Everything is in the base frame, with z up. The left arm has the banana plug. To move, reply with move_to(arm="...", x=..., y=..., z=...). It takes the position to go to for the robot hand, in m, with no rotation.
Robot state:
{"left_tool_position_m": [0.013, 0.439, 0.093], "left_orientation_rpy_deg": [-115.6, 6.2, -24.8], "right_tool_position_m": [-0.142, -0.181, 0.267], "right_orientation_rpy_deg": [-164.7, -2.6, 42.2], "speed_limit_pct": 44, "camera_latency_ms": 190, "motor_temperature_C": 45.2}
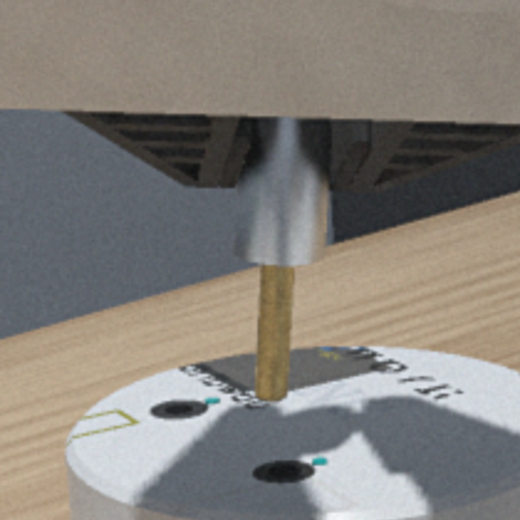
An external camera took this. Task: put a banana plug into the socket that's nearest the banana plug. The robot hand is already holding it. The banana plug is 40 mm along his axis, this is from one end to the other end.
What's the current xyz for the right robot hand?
[-0.142, -0.181, 0.267]
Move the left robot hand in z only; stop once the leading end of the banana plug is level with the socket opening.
move_to(arm="left", x=0.013, y=0.439, z=0.084)
